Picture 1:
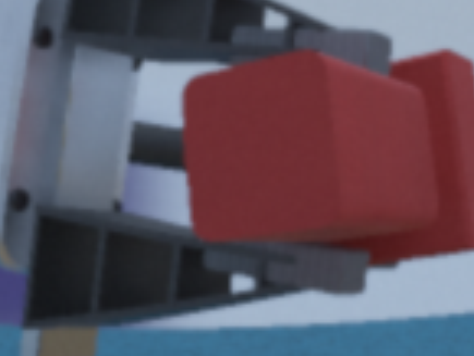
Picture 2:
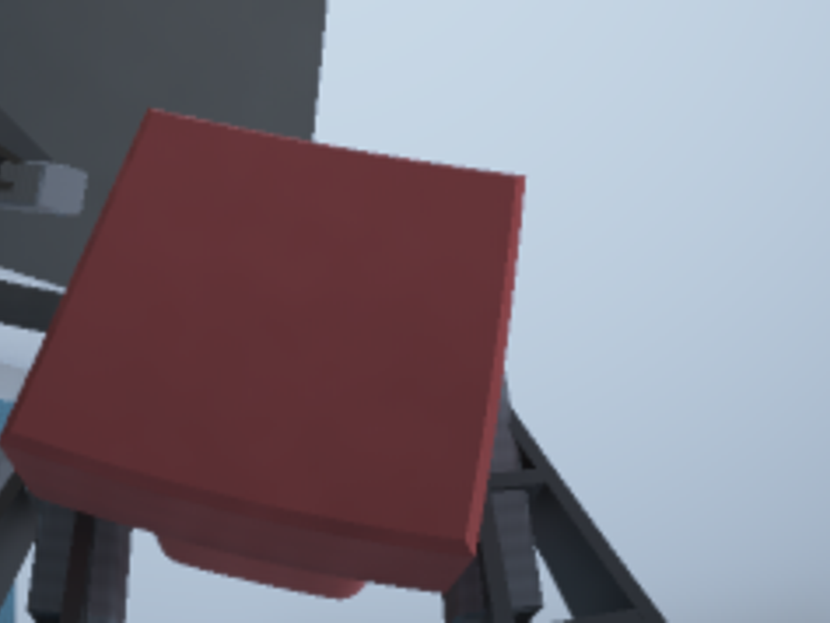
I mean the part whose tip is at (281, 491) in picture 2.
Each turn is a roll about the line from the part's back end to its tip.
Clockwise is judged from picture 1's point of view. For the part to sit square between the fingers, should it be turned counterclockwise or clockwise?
clockwise
